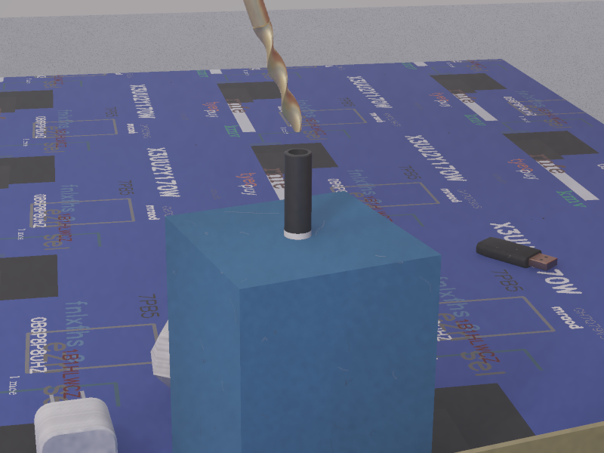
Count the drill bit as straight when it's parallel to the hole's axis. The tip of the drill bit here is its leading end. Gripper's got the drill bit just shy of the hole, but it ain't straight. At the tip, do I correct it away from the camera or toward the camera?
Toward

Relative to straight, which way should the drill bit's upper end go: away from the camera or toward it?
Its upper end should go away from the camera.

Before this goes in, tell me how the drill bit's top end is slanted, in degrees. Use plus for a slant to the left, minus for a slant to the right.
+18°

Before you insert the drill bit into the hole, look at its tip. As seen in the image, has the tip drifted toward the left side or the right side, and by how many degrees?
The right side, 18 degrees

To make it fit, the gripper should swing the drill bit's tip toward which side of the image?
Left
